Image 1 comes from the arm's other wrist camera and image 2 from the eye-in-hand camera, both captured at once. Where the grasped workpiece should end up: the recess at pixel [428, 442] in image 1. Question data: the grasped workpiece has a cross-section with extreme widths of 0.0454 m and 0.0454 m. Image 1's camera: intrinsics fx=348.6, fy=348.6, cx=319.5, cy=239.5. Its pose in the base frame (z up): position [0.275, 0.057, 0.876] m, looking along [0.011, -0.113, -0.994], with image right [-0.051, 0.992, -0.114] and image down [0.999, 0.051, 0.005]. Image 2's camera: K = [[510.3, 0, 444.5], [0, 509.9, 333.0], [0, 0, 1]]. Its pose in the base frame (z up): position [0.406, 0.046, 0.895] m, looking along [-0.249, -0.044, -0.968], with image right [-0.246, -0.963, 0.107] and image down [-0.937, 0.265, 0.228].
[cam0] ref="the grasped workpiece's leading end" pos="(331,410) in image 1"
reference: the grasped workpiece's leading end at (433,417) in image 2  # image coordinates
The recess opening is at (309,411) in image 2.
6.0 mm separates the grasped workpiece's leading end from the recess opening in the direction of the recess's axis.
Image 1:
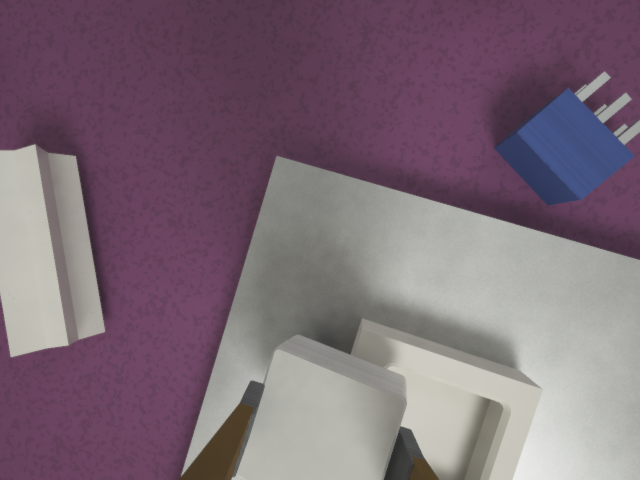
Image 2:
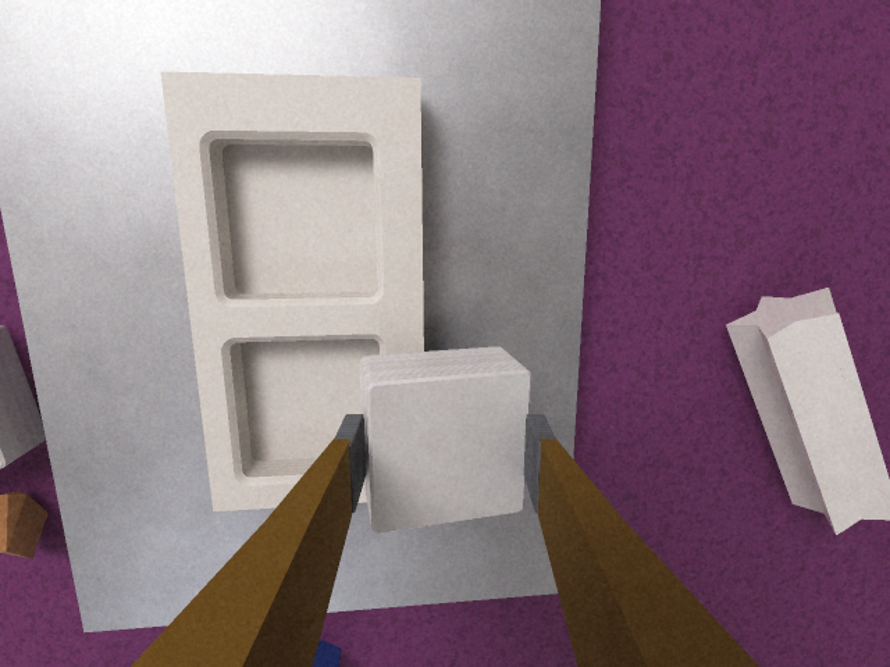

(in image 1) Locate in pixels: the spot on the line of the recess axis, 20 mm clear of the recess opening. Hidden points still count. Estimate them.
(440,477)

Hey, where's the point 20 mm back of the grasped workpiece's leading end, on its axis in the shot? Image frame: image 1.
(319,434)

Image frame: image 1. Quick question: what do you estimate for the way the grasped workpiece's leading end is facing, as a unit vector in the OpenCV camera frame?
[0.23, 0.08, 0.97]

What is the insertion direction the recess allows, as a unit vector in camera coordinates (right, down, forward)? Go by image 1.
[0.11, -0.01, 0.99]

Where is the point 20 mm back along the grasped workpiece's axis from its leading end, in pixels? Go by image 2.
(449,448)

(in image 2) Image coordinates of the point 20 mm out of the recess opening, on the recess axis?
(298,438)

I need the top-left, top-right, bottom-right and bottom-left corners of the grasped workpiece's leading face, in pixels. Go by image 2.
(361,357), (501,347), (496,470), (366,487)

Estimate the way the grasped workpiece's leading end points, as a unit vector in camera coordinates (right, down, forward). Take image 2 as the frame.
[-0.24, -0.27, 0.93]

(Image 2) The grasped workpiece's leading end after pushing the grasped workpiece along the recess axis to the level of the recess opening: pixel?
(431,410)

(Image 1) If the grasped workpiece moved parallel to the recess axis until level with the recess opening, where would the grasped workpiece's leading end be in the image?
(332,403)

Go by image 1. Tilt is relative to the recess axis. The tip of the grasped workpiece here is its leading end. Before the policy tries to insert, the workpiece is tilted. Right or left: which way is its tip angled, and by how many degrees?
Right, 6 degrees

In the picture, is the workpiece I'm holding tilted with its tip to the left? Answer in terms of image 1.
No

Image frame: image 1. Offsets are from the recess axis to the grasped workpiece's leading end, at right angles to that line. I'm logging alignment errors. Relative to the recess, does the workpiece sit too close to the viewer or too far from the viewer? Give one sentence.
It sits too close to the viewer.

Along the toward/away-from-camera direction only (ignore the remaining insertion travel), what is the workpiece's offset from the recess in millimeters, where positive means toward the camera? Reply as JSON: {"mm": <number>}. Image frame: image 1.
{"mm": 17.1}

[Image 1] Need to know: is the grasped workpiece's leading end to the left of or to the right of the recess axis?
left

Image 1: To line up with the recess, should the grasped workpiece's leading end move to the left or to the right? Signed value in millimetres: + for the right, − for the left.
35.7

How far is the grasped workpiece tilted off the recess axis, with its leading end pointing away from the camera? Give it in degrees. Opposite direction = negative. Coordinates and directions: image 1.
6
